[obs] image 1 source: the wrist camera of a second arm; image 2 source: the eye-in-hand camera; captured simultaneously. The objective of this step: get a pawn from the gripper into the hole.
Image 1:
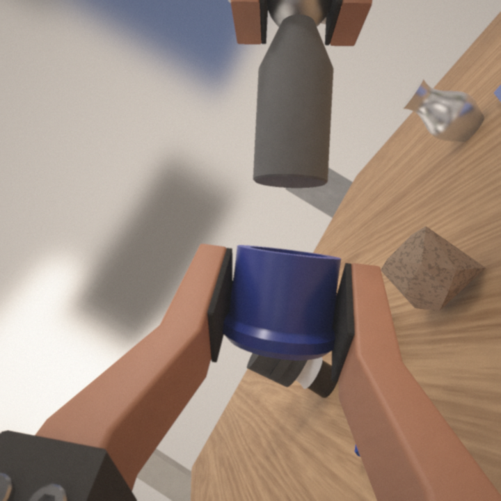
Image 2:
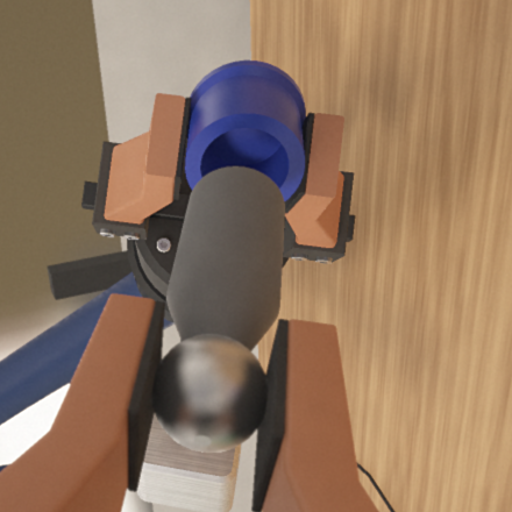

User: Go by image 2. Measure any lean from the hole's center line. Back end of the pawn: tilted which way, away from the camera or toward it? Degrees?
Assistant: Toward the camera, 2.3°
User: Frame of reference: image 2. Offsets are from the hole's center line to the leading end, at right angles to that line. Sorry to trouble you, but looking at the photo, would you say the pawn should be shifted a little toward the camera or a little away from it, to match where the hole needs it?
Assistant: away
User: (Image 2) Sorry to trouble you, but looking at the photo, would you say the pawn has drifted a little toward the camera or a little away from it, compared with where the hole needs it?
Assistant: toward
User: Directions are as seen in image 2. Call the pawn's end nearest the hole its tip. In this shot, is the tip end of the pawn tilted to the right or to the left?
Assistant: It's tilted to the right.
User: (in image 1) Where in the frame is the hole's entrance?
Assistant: x=288, y=251
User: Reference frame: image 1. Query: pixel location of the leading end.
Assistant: x=289, y=182
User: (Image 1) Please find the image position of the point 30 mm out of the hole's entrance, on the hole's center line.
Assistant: x=303, y=135
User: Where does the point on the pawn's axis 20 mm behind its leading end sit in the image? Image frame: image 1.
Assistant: x=293, y=106
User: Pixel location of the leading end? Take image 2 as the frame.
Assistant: x=236, y=207
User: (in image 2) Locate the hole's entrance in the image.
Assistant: x=244, y=167
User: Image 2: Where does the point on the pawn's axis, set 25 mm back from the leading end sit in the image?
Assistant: x=224, y=287
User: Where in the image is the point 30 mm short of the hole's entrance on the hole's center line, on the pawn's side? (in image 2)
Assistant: x=243, y=254
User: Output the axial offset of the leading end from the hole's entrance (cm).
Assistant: 1.80
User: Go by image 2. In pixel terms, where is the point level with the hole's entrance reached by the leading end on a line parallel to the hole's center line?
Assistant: x=237, y=159
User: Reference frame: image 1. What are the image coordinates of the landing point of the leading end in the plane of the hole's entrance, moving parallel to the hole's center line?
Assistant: x=281, y=250
